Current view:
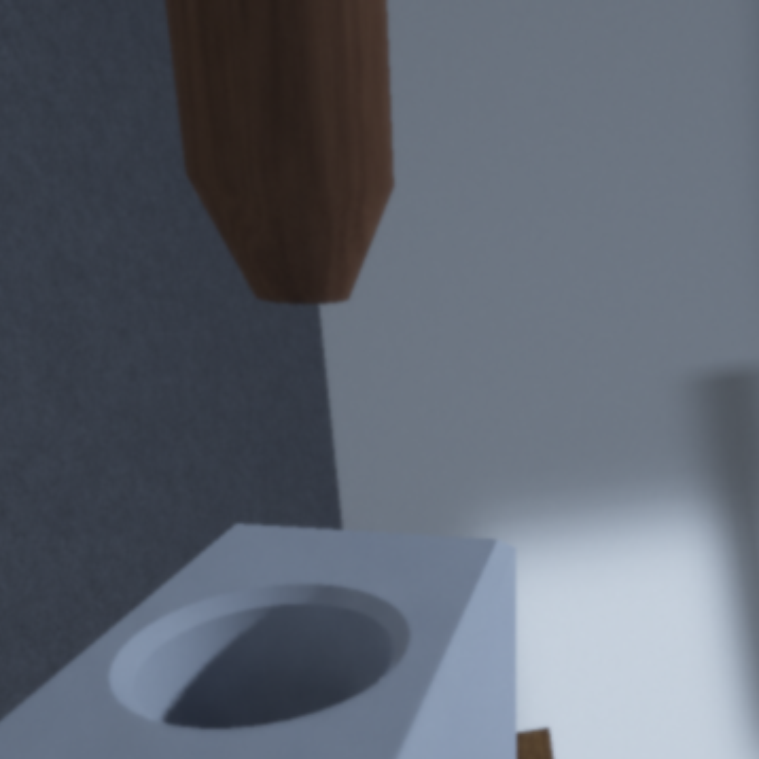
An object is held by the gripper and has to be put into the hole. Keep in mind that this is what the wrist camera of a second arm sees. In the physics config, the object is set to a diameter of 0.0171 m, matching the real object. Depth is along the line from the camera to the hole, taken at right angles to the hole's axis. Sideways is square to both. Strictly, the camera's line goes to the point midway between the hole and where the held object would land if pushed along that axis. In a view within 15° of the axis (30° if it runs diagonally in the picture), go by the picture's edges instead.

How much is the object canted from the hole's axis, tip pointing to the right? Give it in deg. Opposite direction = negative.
-0.8
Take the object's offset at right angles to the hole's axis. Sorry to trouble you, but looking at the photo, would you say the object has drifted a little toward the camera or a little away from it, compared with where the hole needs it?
away
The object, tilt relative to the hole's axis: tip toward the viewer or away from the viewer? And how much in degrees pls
Toward, 0.3°
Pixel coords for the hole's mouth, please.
(268, 646)
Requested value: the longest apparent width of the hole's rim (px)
266 px
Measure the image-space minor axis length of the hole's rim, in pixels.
119 px
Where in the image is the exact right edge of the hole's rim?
(392, 628)
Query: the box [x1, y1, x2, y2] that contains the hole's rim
[131, 590, 392, 717]
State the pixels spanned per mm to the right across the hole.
12.0
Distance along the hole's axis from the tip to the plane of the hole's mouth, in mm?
29.6 mm
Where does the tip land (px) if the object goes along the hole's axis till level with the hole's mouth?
(329, 580)
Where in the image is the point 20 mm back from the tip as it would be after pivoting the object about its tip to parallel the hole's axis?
(281, 57)
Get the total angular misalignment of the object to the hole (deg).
0.9°
